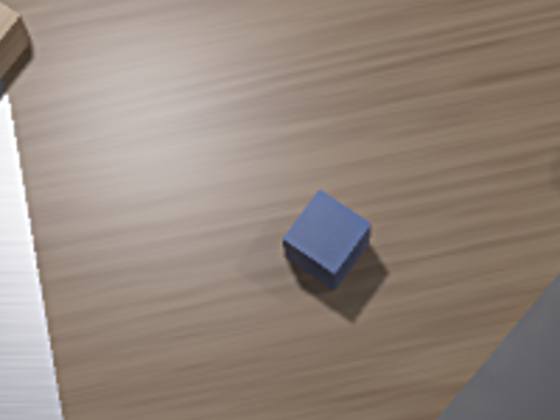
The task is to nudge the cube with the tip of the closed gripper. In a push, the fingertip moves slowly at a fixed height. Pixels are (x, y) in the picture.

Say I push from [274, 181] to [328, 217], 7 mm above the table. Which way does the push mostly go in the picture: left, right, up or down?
right

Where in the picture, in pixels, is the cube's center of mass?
[327, 240]

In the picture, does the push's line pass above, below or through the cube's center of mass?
Above it

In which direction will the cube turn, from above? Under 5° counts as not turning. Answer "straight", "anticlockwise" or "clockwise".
clockwise
